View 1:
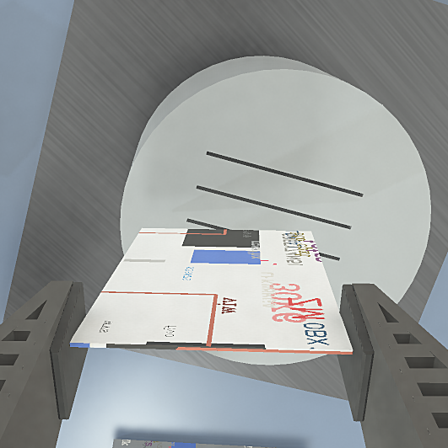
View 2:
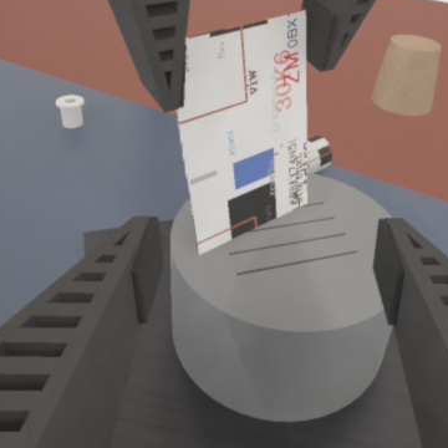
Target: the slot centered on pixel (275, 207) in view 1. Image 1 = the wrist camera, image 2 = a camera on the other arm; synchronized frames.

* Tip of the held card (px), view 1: [226, 230]
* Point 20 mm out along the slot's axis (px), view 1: [284, 227]
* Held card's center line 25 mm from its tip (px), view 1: [222, 253]
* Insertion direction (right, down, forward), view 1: [-0.05, -0.28, 0.96]
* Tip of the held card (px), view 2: [255, 227]
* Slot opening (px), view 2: [280, 226]
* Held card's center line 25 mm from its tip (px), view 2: [252, 177]
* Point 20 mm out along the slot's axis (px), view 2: [284, 190]
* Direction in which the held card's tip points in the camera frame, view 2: [0.04, 0.86, 0.51]
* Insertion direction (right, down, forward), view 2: [-0.09, 0.86, 0.51]
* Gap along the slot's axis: 10 mm
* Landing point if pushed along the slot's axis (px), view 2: [254, 244]
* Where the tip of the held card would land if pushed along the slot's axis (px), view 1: [224, 221]

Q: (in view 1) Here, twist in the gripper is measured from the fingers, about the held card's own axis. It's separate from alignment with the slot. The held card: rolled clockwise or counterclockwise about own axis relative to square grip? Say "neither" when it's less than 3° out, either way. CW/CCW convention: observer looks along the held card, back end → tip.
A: neither

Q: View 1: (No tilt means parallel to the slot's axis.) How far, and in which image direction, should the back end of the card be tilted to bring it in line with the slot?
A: 4.2° to the right

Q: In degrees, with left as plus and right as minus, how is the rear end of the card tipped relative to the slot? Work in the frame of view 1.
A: +4.2°

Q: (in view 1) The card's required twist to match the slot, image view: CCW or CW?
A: CW

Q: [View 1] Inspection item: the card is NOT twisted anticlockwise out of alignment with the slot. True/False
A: False

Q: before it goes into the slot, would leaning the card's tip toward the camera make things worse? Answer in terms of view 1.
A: no
